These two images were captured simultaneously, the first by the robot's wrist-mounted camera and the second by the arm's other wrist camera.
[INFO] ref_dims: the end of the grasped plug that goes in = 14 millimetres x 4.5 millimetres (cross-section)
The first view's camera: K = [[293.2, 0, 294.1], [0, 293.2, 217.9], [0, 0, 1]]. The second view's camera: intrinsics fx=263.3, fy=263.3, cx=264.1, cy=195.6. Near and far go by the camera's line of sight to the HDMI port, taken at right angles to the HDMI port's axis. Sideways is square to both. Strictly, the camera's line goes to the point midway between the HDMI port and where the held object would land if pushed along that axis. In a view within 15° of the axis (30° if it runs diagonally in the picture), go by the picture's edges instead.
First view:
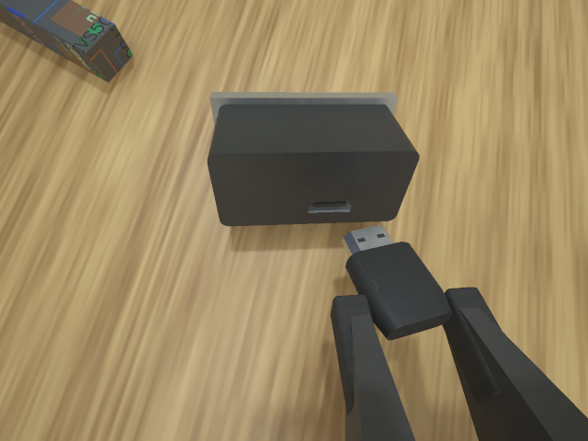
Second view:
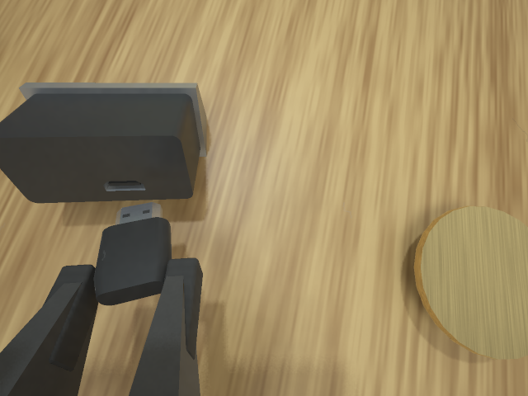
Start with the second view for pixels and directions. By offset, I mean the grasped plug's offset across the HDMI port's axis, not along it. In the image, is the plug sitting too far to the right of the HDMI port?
Yes
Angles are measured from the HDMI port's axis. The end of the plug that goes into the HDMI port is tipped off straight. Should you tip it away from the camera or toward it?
toward
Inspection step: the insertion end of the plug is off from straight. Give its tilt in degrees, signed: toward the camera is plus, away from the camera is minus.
-6°
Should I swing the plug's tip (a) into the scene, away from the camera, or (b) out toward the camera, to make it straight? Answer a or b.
b
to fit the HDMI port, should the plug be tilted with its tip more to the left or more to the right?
right
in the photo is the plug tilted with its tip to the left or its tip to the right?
left
